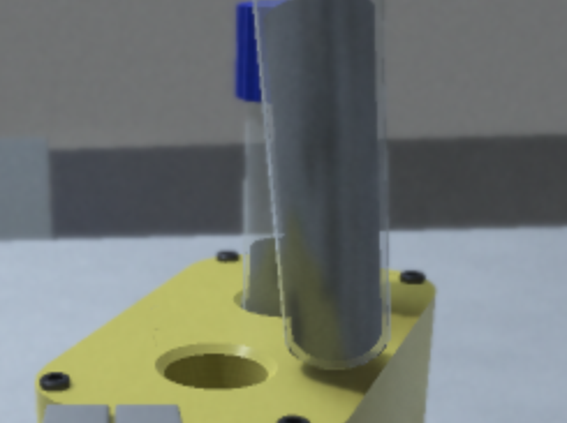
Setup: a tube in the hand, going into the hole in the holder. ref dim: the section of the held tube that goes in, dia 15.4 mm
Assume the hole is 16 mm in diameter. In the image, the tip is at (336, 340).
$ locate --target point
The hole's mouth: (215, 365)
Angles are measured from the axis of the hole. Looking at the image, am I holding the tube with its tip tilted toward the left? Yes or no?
No
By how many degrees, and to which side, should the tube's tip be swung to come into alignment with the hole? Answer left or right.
6 degrees, left
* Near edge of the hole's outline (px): (212, 385)
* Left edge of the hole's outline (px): (164, 363)
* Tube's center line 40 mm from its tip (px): (323, 95)
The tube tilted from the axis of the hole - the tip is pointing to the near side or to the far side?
Far side
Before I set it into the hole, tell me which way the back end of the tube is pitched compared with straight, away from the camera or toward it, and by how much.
Toward the camera by 17°
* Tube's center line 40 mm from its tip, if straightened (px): (351, 67)
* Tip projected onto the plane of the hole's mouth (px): (335, 367)
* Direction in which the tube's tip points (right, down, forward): [0.19, 0.79, 0.59]
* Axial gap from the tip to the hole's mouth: 4.4 mm
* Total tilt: 18°
